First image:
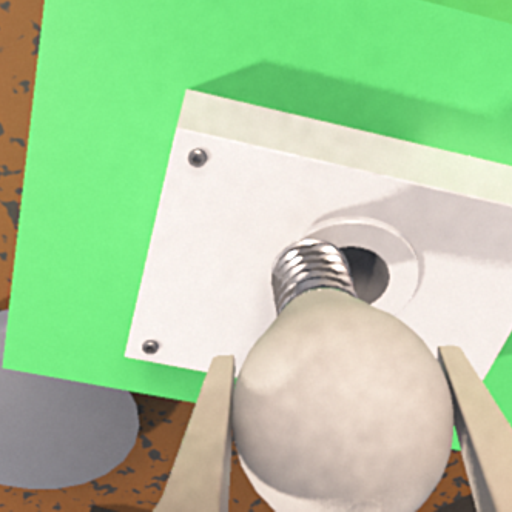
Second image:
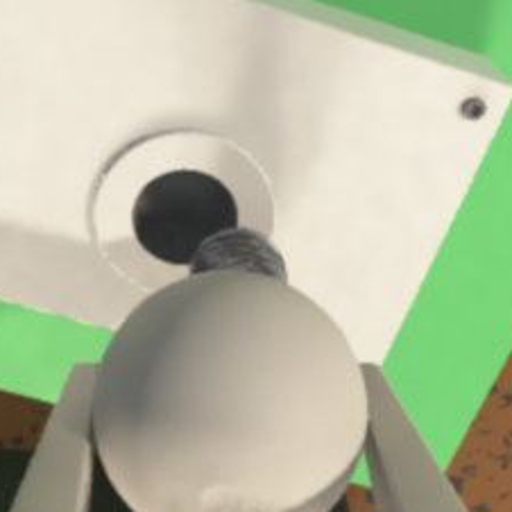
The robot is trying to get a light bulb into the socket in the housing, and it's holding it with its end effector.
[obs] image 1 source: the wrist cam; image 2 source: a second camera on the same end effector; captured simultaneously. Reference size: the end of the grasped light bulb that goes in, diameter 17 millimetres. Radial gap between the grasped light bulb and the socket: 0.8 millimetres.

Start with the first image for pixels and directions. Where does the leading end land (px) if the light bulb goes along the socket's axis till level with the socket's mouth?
(307, 254)
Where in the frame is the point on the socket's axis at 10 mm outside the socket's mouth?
(353, 309)
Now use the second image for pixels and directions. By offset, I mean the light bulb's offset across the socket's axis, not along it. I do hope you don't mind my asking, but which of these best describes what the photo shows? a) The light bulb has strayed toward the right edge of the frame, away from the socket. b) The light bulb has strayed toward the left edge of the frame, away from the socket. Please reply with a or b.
a
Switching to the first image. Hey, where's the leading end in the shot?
(308, 268)
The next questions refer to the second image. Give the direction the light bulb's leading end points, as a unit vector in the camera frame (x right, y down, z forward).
[0.09, -0.40, 0.91]
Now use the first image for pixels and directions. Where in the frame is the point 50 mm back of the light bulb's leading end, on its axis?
(354, 472)
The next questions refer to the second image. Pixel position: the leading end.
(238, 269)
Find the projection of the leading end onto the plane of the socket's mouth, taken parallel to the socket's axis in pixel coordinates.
(236, 256)
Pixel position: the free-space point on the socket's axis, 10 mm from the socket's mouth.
(185, 244)
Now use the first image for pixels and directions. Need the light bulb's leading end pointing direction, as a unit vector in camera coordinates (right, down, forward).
[-0.10, -0.47, 0.88]
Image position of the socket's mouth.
(349, 279)
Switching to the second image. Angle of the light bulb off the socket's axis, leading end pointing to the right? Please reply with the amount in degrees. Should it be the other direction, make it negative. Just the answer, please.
+5
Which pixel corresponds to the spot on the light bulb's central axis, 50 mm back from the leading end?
(225, 463)
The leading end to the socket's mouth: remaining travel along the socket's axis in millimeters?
4.7 mm
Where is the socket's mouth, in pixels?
(184, 218)
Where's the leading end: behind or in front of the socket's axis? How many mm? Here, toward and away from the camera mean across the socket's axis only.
behind, 8.2 mm
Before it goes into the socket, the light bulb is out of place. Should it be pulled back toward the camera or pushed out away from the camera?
Pulled back
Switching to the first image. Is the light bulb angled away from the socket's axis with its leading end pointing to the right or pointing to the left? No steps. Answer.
left
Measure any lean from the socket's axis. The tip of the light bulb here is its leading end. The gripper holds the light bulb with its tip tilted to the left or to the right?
The tip is tilted to the left.
